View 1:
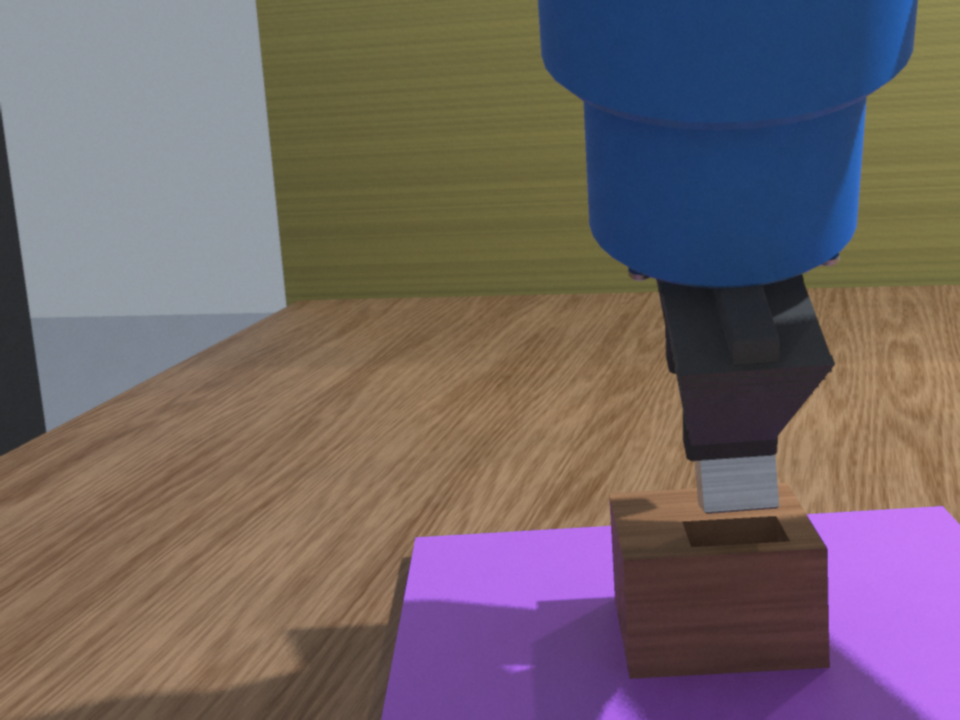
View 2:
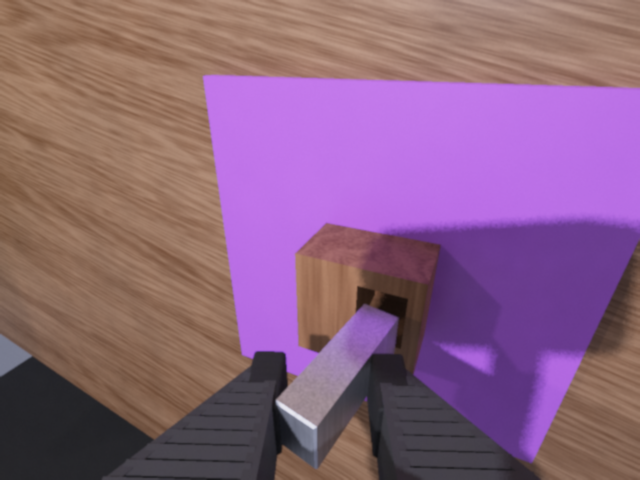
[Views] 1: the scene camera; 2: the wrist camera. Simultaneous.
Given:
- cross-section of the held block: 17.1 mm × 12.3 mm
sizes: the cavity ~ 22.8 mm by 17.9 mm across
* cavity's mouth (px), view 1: [734, 531]
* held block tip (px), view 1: [738, 508]
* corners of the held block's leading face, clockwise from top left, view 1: [700, 507], [768, 502], [776, 508], [706, 514]
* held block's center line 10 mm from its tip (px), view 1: [734, 465]
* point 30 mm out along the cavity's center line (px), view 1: [730, 408]
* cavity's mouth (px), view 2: [379, 318]
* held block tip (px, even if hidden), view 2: [379, 329]
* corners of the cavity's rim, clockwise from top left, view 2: [357, 285], [408, 298], [400, 349], [354, 334]
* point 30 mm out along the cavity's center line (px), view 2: [350, 380]
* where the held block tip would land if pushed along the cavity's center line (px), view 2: [384, 318]
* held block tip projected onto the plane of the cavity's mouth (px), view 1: [738, 533]
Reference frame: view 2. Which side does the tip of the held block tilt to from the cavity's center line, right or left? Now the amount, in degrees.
10° right
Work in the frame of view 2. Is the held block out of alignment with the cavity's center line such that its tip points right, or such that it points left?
right
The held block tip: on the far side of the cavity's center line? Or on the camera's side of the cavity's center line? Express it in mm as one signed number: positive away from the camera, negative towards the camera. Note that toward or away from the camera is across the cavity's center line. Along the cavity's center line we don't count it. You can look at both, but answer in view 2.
-1.1
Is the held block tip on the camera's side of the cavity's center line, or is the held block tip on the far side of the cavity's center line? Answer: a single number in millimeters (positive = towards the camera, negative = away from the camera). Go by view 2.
1.1
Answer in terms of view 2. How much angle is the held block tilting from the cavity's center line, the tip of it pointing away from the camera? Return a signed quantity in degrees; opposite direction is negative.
-4
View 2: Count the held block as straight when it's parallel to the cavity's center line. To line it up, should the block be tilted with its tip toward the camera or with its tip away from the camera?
Tilt it 4° with its tip away from the camera.
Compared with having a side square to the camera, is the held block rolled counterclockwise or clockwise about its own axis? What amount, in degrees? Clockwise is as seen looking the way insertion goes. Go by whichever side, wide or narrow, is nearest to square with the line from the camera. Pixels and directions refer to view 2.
23° counterclockwise
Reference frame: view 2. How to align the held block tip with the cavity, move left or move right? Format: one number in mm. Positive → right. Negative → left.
-1.8
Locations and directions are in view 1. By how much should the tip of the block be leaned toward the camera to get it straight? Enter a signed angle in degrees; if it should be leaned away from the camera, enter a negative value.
-11°
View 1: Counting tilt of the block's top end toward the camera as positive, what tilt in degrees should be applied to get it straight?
11°
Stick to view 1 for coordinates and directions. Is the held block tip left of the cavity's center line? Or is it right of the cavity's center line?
right
